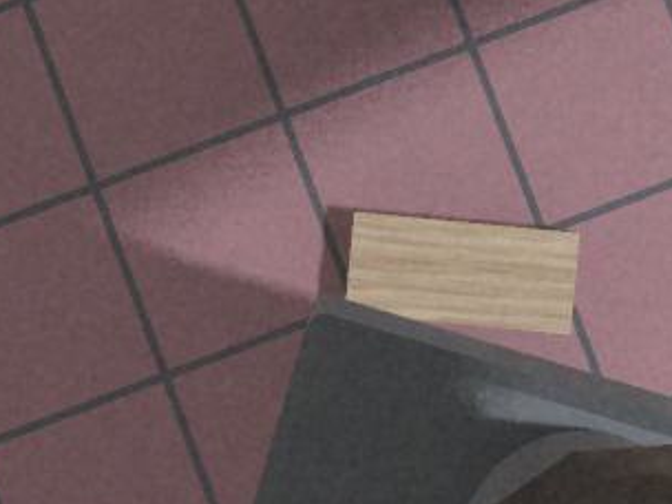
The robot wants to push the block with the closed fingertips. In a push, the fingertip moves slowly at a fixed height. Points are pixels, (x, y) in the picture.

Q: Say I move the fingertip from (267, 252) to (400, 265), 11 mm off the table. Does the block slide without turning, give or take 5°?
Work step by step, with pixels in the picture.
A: In the picture, it goes mostly right.
The center of mass is at (460, 271).
The push's line passes through the center of mass.
Pushing right, through the center of mass, slides it with almost no turn.
Answer: Yes.
